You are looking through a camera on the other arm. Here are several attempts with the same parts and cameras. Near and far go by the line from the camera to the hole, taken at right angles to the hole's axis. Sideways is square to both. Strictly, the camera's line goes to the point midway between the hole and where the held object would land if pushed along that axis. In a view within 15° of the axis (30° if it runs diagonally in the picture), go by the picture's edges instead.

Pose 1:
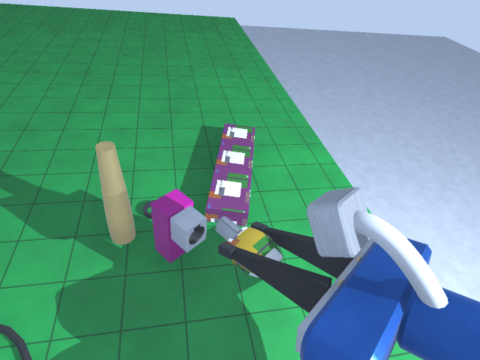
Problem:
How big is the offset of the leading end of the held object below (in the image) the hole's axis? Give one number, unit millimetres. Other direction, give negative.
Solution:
-22.9

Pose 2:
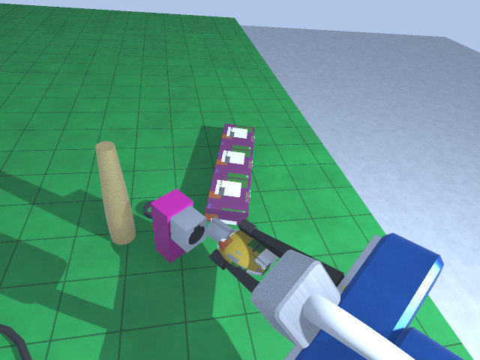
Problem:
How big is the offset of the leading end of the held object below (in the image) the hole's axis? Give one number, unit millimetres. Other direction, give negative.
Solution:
-14.4

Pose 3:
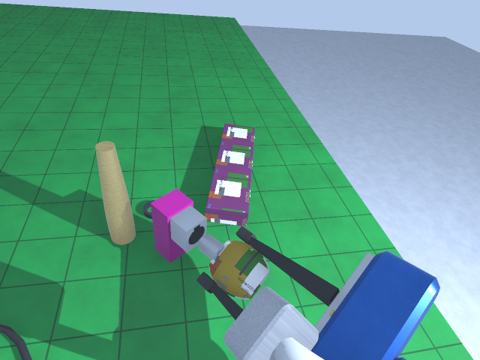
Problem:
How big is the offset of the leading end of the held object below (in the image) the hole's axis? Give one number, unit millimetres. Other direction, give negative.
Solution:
0.1

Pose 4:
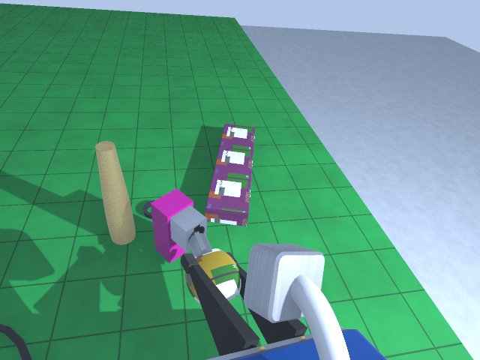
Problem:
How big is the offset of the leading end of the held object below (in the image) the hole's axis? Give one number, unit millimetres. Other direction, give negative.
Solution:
2.2

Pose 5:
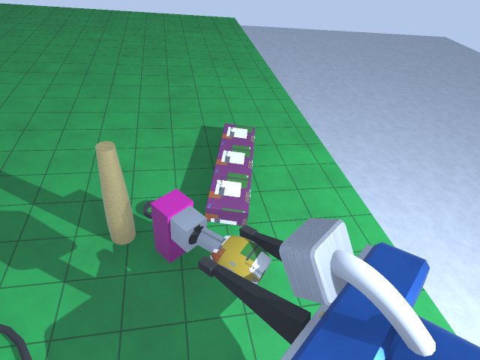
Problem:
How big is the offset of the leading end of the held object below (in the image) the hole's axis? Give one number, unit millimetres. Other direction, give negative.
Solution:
-2.4

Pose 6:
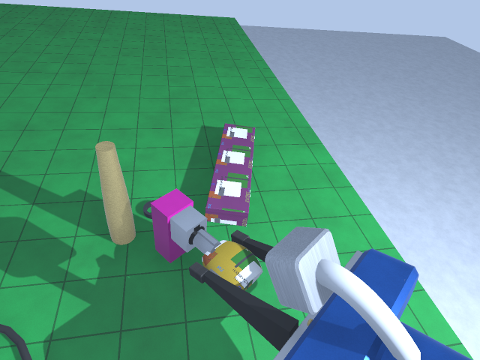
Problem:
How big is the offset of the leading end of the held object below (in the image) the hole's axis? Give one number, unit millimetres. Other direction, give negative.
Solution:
0.0

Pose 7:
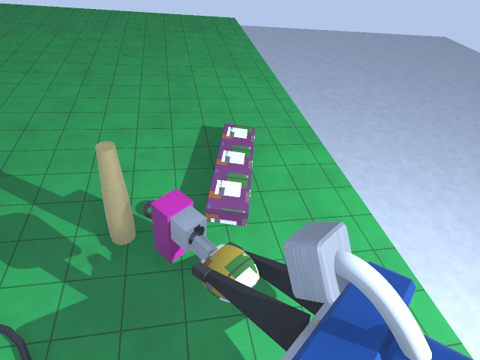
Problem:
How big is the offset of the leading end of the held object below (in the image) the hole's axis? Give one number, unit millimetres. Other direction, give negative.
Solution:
4.3
